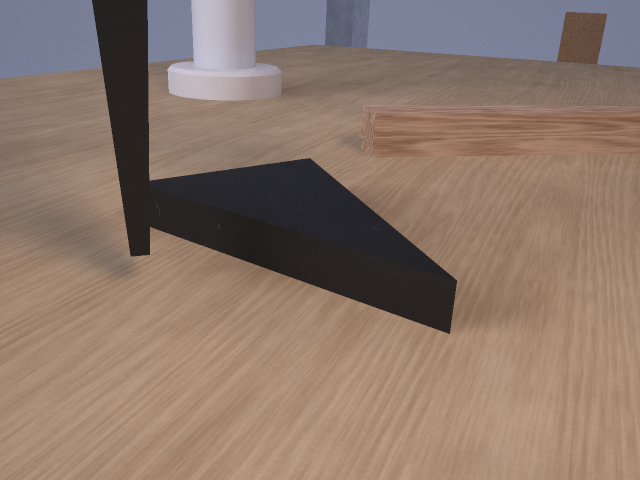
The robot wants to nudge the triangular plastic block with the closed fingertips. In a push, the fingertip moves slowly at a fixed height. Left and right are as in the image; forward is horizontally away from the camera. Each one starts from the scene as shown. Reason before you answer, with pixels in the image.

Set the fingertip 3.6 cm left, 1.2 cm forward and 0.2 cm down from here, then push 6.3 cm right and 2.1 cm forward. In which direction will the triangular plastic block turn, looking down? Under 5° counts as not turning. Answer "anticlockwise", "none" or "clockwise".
Center of mass: (284, 216)
Path: (22, 233) to (256, 216)
The line of the push goes through the center of mass.
The fingertip meets that side 36° from head-on, so it slides along it, and the force ends up left of the center of mass.
That turns it clockwise.
Answer: clockwise

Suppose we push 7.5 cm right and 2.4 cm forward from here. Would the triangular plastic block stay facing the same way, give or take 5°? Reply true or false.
Center of mass: (284, 216)
Path: (139, 248) to (411, 225)
Looking along the push, its line passes 2.2 cm right of the center of mass.
Pushing on the right turns it counterclockwise.
Answer: false

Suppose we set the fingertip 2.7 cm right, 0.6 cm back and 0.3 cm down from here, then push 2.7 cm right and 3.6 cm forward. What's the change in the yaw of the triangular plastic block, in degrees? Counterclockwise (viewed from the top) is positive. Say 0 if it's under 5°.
Center of mass: (284, 216)
Path: (241, 271) to (343, 224)
Looking along the push, its line passes 1.8 cm right of the center of mass.
Pushing on the right turns it counterclockwise.
Answer: 34

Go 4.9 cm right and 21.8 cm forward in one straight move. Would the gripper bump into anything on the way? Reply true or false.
Path of the gripper's tip: (139, 248) to (322, 111)
Height above the table: 0.9 cm to 0.9 cm
After 2.4 cm, a finger hits the triangular plastic block at (184, 197).
Answer: true

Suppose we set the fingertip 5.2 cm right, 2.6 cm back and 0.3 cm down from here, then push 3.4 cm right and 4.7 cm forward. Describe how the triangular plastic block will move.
Center of mass: (284, 216)
Path: (341, 316) to (449, 242)
Looking along the push, its line passes 4.9 cm right of the center of mass.
Pushing on the right turns it counterclockwise.
Answer: It slides, and turns counterclockwise by about 35° (seen from above).

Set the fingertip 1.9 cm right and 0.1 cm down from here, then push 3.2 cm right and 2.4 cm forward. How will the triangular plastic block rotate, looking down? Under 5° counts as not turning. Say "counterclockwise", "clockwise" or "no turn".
Center of mass: (284, 216)
Path: (212, 252) to (332, 224)
Looking along the push, its line passes 1.8 cm right of the center of mass.
Pushing on the right turns it counterclockwise.
Answer: counterclockwise
